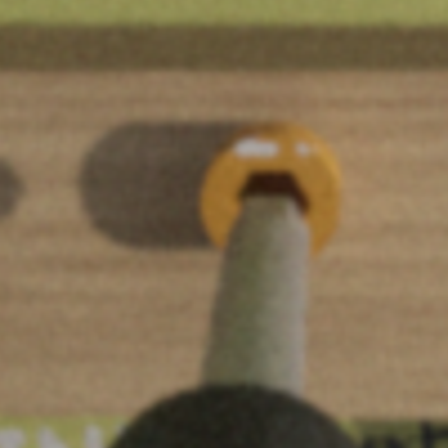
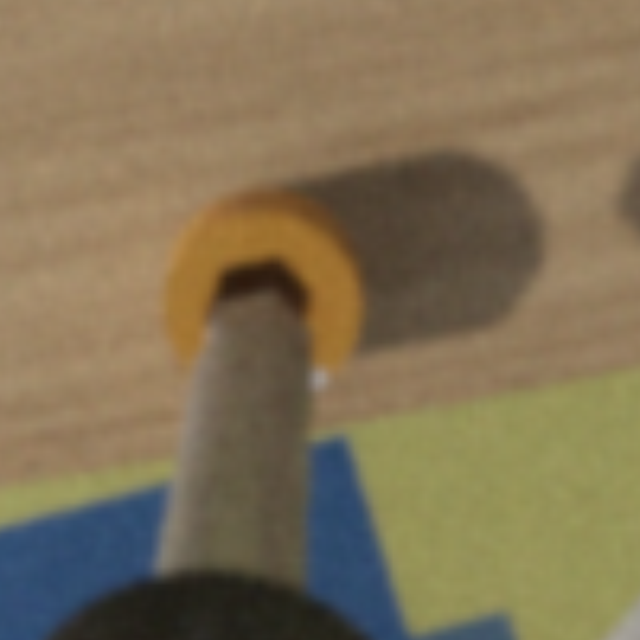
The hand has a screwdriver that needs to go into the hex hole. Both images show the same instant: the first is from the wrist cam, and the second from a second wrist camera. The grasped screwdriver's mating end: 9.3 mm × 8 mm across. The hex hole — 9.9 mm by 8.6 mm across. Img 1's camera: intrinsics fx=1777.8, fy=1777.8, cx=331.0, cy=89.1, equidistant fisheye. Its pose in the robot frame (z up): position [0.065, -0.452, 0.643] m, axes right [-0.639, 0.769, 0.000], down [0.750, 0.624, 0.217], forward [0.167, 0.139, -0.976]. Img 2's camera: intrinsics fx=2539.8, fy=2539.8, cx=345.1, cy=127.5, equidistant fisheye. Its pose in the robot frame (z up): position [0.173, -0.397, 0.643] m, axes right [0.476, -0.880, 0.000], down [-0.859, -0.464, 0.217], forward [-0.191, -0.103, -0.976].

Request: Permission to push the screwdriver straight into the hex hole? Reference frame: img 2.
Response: Yes. It's lined up and straight, so slide it straight in.
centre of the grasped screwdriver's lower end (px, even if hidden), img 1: [268, 228]
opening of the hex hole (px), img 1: [271, 204]
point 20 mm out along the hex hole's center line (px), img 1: [265, 255]
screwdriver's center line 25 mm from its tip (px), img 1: [260, 301]
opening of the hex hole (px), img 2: [261, 309]
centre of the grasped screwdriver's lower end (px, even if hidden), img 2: [257, 341]
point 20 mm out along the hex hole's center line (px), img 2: [253, 383]
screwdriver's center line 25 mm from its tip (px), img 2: [245, 446]
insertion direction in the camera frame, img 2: [0.00, -0.22, 0.98]
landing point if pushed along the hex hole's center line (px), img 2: [261, 307]
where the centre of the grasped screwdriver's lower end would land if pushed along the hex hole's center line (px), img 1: [271, 205]

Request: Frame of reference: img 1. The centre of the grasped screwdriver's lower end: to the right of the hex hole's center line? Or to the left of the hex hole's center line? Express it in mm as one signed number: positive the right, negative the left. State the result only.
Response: 0.0
